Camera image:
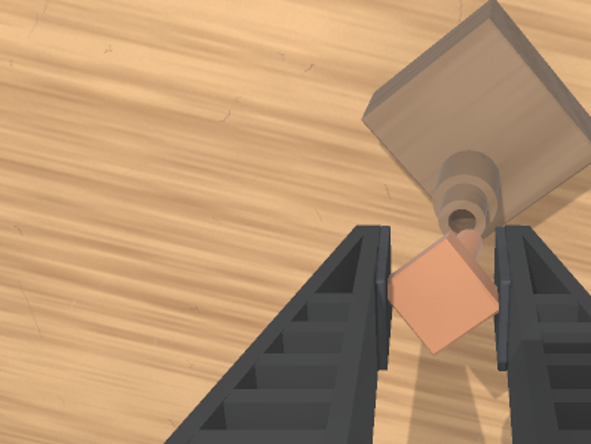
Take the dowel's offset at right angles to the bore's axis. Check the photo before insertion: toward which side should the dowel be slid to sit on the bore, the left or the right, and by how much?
The left, 2 mm

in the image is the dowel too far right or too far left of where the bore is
too far right

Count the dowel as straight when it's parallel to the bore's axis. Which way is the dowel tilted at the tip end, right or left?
Right

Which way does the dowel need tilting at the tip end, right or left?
Left

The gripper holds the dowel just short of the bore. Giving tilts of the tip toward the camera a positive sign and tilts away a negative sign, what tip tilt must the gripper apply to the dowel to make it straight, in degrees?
+8°

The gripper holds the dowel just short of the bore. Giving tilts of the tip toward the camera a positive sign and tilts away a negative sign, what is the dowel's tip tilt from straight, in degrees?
-8°

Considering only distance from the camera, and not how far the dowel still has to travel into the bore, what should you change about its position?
Move it farther from the camera

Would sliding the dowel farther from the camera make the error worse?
No
